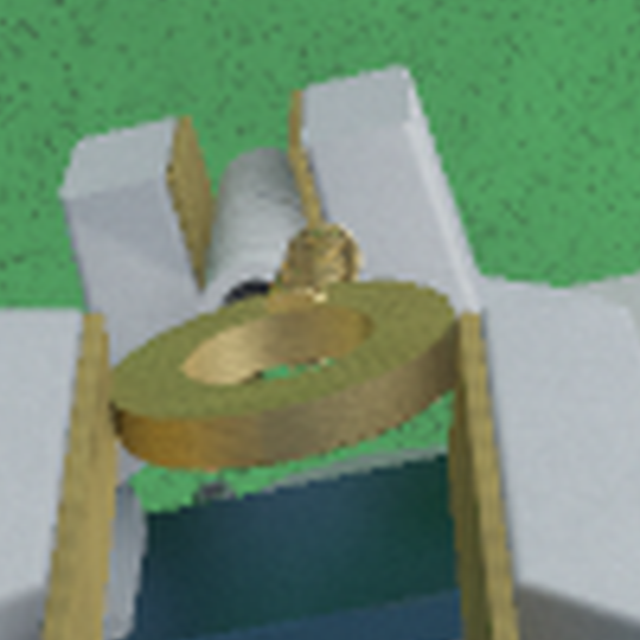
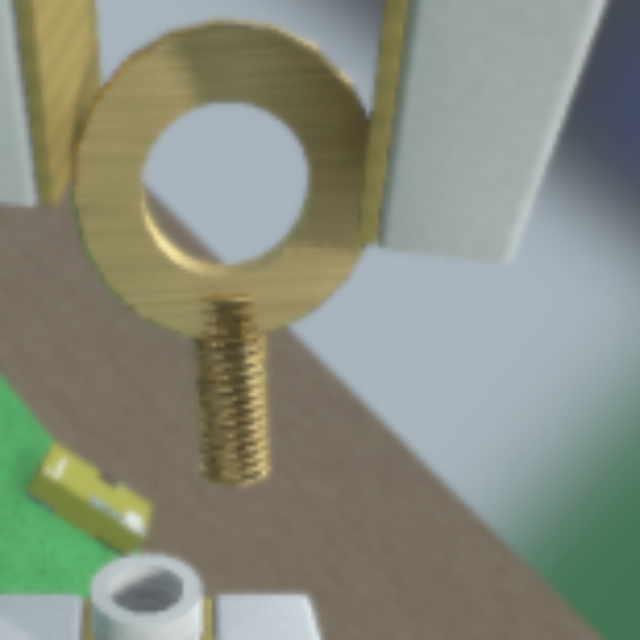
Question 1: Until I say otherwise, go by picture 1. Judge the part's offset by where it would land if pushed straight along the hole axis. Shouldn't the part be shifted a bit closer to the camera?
No

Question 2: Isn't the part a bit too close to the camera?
Yes

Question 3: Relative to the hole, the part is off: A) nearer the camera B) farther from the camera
A

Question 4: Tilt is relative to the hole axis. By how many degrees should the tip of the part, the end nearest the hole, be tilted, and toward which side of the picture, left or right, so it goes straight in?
6° to the left

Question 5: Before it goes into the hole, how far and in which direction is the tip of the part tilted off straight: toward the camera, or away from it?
9° away from the camera

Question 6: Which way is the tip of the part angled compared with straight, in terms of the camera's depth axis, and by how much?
Away from the camera, 9°

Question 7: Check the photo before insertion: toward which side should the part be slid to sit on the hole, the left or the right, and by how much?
The left, 5 mm

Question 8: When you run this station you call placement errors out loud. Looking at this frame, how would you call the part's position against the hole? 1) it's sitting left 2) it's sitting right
2

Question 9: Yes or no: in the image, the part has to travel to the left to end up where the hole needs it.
Yes
